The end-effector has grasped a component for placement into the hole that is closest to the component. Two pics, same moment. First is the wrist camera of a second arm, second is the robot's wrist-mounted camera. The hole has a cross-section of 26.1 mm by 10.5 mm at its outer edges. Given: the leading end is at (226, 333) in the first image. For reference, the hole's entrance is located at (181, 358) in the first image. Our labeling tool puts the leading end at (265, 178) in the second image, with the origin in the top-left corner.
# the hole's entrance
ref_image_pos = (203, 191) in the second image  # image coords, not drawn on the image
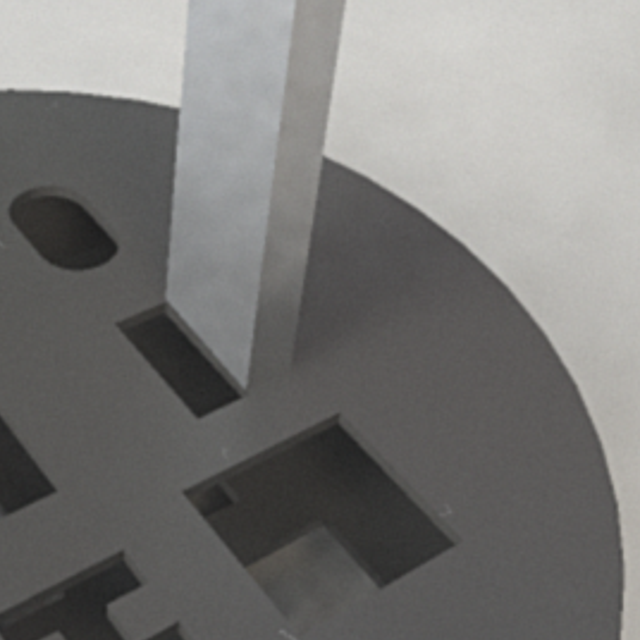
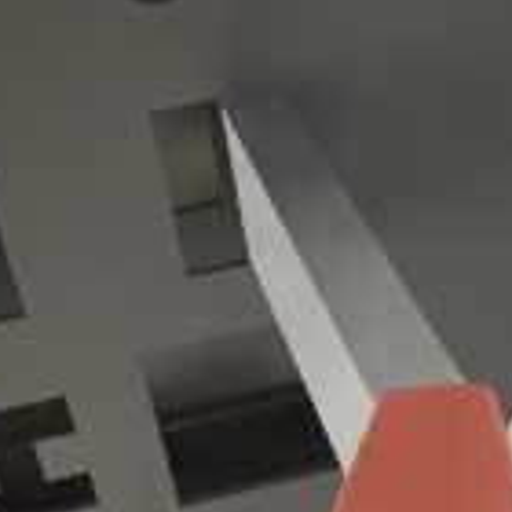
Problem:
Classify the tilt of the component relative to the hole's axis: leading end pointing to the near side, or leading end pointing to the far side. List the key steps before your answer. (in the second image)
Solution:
If it were straight, the component would be seen about 22° from end-on
It's seen about 24° from end-on
Its tail end leans 24 - 22 = 2° to the far side, so its leading end points to the near side
So: near side
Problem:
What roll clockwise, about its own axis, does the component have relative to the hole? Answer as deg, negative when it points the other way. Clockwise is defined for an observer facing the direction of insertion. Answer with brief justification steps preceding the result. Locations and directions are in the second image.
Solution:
Across its leading end, its midline runs from (236, 184) to (294, 173)
Matched to the hole, that would run from (236, 184) to (294, 173)
So it's rolled about 0°
So: 0
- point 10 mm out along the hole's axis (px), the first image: (183, 315)
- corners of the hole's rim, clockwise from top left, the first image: (114, 323), (165, 301), (250, 394), (197, 419)
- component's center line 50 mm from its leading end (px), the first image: (252, 104)
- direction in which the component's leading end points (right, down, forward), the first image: [-0.11, 0.77, 0.63]
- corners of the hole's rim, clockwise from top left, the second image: (148, 111), (220, 98), (252, 264), (187, 278)
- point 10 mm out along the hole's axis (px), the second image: (213, 216)
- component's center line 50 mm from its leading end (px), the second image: (346, 334)
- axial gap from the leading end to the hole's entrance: 0.6 mm
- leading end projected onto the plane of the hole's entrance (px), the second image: (264, 177)
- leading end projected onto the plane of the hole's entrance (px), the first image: (226, 336)
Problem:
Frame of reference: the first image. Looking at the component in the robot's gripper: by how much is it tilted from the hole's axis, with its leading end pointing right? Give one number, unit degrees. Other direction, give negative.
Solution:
-1
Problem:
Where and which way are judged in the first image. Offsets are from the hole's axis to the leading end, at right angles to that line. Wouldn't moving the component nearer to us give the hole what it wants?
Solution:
Yes
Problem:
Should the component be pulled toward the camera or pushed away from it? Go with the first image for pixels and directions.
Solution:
pulled
